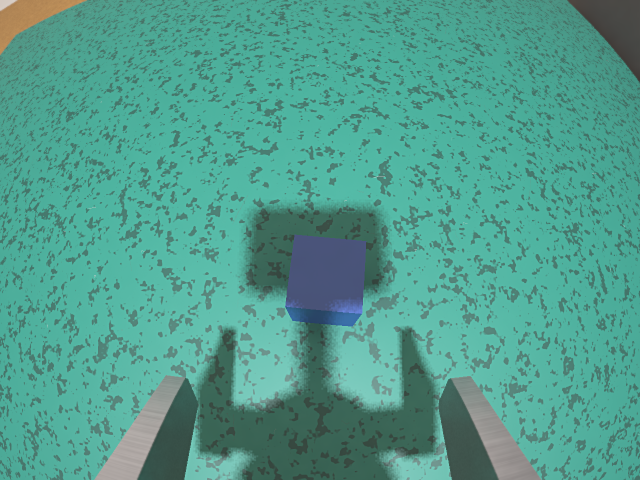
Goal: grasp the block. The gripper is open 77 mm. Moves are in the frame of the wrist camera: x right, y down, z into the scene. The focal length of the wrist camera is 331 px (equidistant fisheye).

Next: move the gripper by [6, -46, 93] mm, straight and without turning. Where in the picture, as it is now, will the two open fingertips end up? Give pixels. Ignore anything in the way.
[261, 239] and [398, 240]

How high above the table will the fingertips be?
-7 mm

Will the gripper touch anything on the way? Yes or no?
Yes

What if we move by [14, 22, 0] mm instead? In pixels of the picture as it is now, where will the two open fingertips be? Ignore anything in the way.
[241, 450] and [473, 439]

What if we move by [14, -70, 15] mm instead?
[241, 166] and [469, 170]
